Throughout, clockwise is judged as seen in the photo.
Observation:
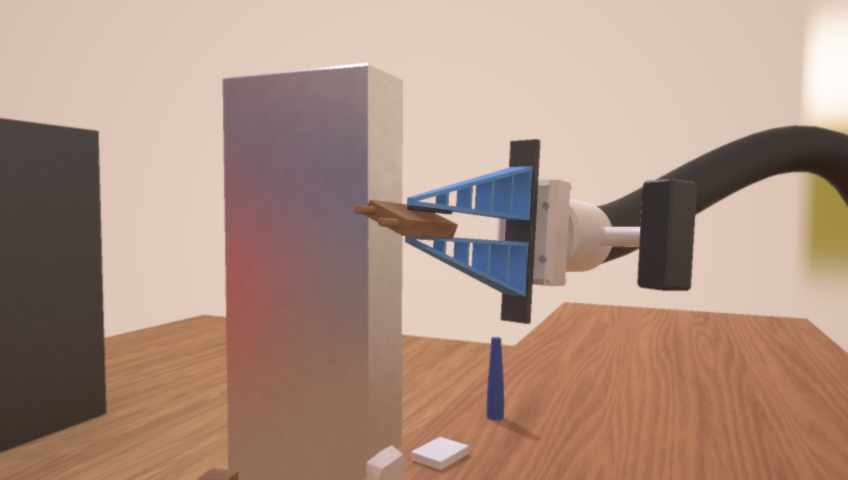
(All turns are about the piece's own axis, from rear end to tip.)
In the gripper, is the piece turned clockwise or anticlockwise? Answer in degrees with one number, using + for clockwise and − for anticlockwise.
20
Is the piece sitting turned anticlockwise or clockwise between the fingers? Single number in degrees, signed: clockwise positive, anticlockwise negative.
20
